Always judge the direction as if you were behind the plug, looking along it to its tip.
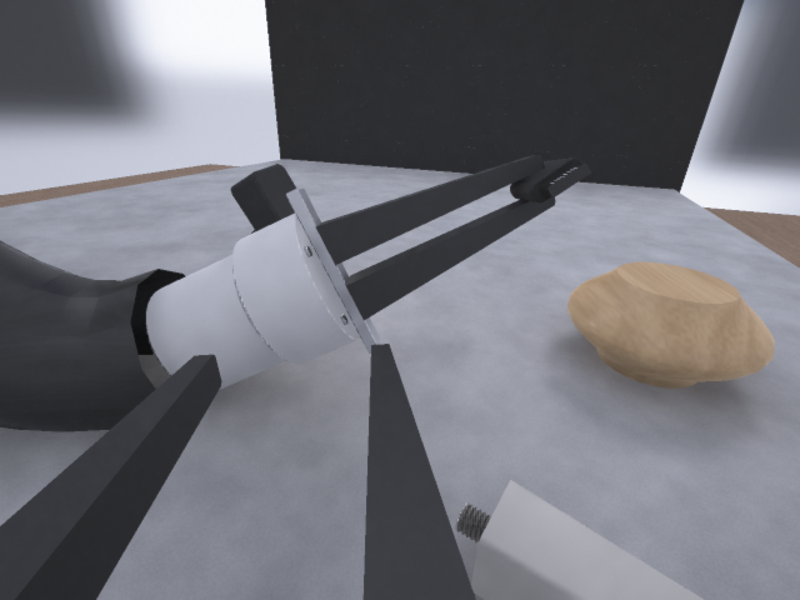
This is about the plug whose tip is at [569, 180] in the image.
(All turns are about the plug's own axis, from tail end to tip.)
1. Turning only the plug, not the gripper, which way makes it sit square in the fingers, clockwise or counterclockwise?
counterclockwise
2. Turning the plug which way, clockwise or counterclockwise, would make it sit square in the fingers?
counterclockwise
